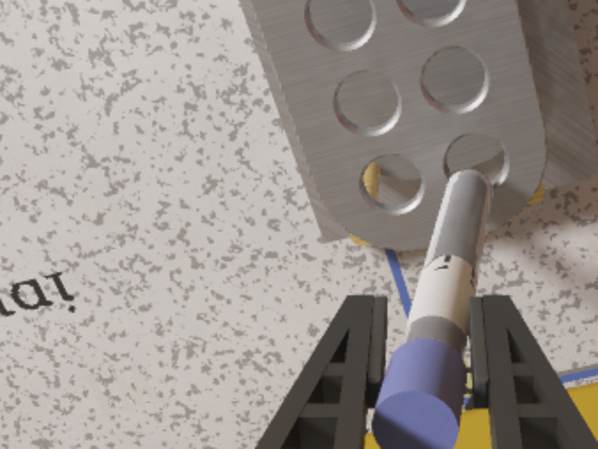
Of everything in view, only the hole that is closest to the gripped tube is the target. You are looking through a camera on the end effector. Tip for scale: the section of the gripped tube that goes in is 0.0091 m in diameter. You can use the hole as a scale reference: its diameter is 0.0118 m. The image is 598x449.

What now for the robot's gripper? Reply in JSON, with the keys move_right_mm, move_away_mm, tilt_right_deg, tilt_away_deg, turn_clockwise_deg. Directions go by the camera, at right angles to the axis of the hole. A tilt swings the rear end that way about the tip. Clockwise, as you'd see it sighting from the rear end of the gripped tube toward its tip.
{"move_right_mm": 1.7, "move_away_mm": -4.2, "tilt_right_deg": 6, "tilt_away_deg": 4, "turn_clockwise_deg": 0}
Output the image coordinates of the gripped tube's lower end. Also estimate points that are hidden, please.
[470, 189]
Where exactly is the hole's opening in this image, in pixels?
[476, 163]
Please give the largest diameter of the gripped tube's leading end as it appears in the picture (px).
42
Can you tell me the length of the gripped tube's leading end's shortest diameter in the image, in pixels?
39
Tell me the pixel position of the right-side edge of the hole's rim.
[506, 160]
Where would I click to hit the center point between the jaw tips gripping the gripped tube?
[428, 309]
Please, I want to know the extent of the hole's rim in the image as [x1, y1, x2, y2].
[446, 135, 506, 190]
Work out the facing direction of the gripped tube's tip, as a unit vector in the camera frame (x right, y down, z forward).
[0.11, -0.46, 0.88]
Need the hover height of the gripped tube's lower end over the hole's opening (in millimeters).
2.9
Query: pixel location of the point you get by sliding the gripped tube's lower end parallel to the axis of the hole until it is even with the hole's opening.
[469, 184]
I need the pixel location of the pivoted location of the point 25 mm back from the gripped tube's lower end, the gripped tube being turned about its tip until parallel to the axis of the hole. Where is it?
[474, 245]
